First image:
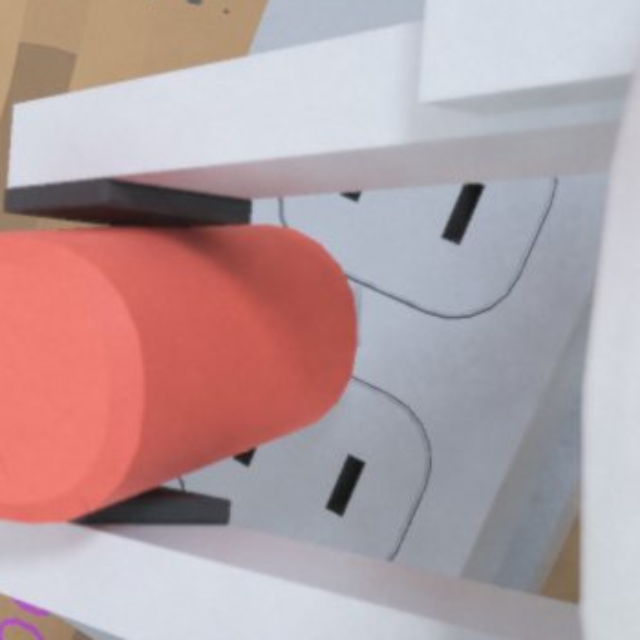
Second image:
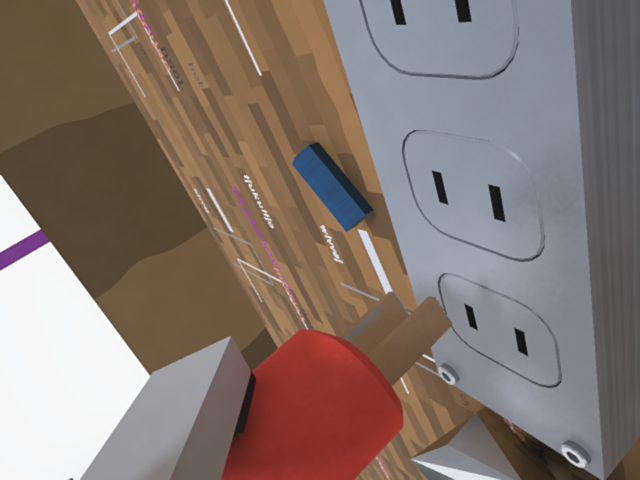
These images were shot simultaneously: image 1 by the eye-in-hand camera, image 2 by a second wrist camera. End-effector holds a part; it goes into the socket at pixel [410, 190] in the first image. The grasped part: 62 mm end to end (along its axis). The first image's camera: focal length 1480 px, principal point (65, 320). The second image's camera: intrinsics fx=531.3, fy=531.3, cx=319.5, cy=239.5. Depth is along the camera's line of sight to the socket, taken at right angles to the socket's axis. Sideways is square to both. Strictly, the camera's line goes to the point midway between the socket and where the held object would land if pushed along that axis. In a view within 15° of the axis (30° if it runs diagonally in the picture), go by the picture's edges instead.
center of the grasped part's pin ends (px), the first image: (297, 312)
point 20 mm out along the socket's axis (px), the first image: (349, 180)
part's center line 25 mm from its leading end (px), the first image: (195, 333)
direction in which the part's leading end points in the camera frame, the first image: [0.51, -0.08, 0.86]
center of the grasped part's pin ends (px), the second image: (420, 305)
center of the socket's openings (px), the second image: (467, 195)
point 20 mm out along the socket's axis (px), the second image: (386, 258)
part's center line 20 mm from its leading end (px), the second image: (342, 380)
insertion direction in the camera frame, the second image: [0.75, -0.55, 0.36]
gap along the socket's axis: 15.4 mm
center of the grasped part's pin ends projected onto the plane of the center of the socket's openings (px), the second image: (474, 258)
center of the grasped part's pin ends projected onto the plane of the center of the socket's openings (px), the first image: (348, 309)
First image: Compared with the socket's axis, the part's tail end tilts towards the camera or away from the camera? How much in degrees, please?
0 degrees
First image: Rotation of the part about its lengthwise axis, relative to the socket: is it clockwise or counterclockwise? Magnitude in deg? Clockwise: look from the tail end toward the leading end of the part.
21 degrees counterclockwise
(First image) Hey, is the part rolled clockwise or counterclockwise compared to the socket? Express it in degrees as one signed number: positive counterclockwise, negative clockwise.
+21
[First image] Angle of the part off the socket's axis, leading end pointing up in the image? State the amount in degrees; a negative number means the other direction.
+3
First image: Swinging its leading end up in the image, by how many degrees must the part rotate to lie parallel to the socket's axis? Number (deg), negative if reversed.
-3
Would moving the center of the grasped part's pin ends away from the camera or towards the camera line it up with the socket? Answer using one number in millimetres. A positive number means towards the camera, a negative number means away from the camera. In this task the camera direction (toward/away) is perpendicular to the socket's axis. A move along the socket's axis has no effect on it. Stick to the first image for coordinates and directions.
+6.6
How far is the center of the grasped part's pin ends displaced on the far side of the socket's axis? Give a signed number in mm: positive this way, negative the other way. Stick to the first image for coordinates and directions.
+6.6
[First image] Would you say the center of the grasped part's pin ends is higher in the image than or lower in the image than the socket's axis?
lower
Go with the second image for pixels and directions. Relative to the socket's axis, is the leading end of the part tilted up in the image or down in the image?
up
